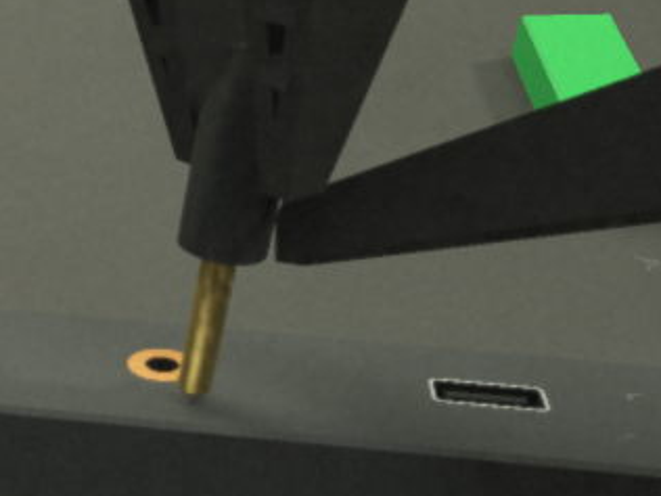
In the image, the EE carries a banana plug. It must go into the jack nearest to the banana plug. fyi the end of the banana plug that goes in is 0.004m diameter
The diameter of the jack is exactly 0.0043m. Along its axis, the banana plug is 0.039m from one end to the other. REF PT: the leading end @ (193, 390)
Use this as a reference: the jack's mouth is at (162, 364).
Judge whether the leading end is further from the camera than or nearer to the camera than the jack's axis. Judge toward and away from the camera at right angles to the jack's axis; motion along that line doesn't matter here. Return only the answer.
nearer
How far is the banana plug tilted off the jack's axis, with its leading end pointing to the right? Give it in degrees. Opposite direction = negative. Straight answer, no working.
-6
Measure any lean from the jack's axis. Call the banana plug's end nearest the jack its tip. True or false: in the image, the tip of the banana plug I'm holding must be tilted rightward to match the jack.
True
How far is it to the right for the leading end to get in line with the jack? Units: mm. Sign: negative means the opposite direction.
-4
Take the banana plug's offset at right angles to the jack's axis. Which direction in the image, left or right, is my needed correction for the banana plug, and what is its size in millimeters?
Left, 4 mm
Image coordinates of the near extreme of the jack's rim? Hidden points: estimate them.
(161, 373)
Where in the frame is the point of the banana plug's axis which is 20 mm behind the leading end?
(225, 229)
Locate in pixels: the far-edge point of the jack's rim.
(163, 357)
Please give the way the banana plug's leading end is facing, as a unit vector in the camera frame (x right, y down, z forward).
[-0.13, 0.84, 0.53]
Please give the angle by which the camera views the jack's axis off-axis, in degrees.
63
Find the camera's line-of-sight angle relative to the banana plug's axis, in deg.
62
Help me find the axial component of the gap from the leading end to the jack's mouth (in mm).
1
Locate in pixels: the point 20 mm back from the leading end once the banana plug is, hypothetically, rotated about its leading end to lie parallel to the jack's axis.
(207, 226)
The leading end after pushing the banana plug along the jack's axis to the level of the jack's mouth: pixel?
(192, 401)
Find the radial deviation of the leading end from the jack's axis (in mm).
10
